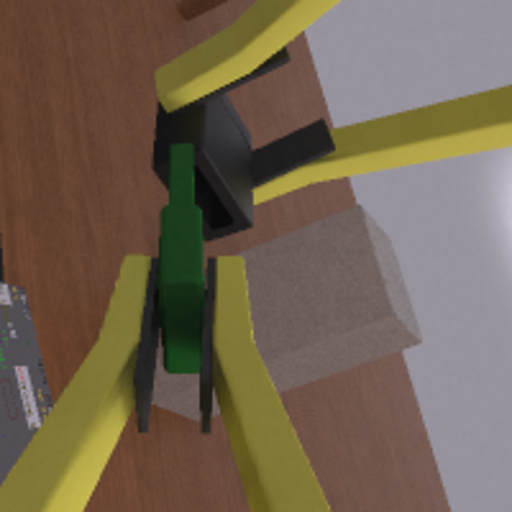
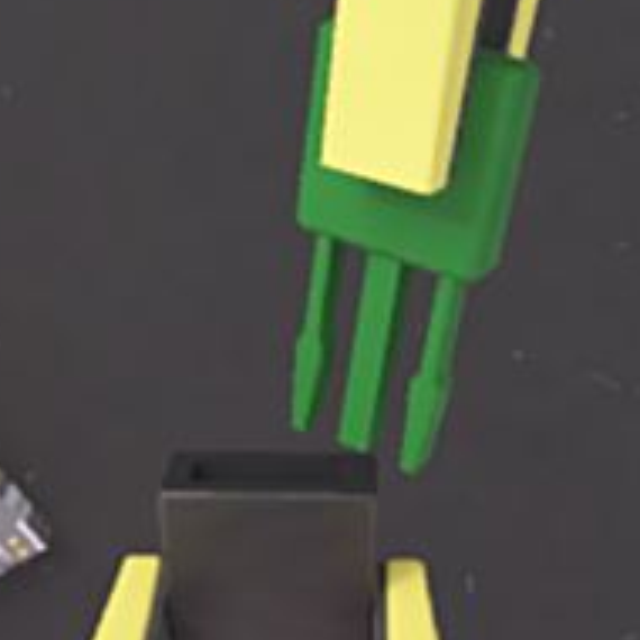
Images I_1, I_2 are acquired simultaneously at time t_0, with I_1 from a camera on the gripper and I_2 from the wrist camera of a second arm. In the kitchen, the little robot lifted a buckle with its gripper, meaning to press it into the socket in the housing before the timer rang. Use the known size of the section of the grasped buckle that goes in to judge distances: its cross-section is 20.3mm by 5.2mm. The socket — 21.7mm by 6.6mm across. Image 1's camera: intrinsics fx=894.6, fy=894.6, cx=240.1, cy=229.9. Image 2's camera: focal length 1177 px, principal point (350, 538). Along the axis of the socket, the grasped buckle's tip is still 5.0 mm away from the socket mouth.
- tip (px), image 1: (182, 178)
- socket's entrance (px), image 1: (204, 198)
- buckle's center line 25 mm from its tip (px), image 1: (182, 244)
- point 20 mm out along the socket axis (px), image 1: (202, 260)
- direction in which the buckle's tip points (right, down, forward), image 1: [-0.05, -0.59, 0.81]
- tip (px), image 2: (360, 441)
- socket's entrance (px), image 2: (270, 471)
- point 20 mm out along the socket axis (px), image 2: (267, 330)
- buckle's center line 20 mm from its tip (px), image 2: (384, 303)
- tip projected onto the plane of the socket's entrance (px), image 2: (359, 475)
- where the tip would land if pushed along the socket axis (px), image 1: (183, 163)

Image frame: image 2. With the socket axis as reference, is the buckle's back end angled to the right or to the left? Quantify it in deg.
8° right

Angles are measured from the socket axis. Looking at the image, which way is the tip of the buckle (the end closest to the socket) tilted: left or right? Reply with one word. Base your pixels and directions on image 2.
left

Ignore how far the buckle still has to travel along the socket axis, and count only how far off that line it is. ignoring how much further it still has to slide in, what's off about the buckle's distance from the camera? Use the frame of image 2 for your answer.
it's too close

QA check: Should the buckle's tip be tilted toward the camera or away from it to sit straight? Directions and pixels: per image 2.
The tip should be tilted 7° toward the camera.

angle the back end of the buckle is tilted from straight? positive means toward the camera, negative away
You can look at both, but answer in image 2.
+7°

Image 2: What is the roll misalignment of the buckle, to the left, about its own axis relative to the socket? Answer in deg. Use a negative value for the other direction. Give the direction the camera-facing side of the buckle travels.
25
